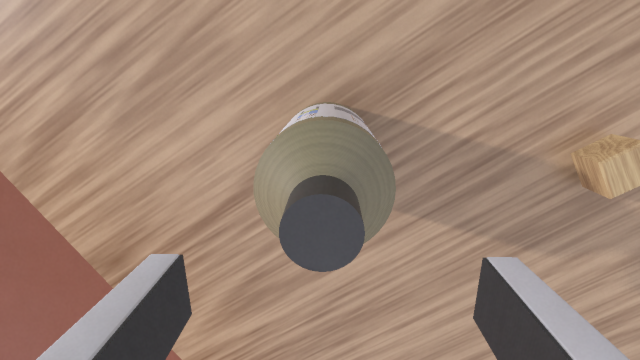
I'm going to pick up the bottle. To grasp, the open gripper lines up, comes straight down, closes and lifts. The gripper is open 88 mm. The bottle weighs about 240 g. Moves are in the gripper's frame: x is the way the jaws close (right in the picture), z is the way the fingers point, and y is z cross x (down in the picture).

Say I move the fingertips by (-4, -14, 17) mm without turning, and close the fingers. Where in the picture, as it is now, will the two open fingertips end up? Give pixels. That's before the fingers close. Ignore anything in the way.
(190, 219) and (448, 220)

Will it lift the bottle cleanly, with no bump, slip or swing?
Yes.
